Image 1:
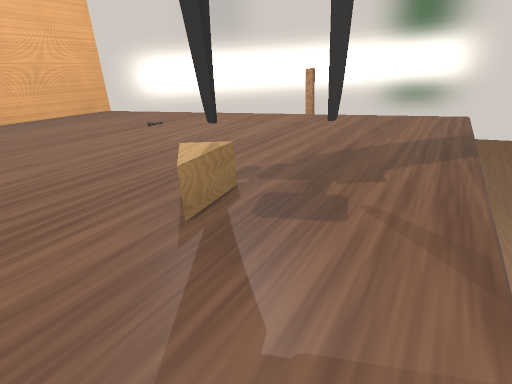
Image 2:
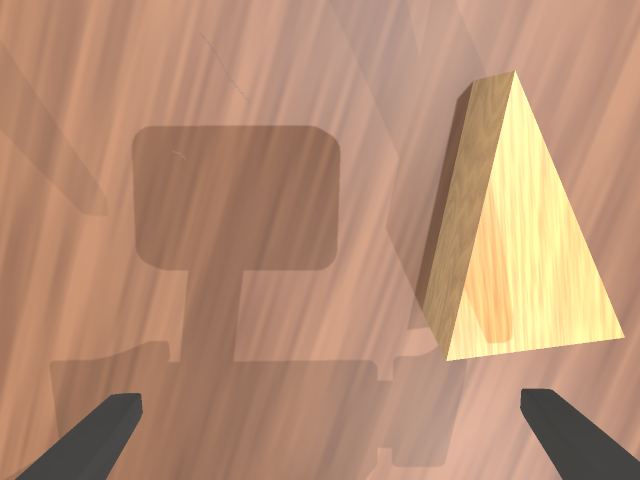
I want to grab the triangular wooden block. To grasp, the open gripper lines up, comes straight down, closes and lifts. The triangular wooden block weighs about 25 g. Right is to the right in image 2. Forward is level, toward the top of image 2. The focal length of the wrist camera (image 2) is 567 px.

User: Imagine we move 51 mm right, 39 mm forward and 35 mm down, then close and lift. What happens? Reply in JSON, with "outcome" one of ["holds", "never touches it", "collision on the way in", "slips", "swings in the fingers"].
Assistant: {"outcome": "holds"}

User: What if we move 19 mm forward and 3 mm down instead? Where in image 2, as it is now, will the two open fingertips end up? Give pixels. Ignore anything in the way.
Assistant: [140, 312] and [522, 306]
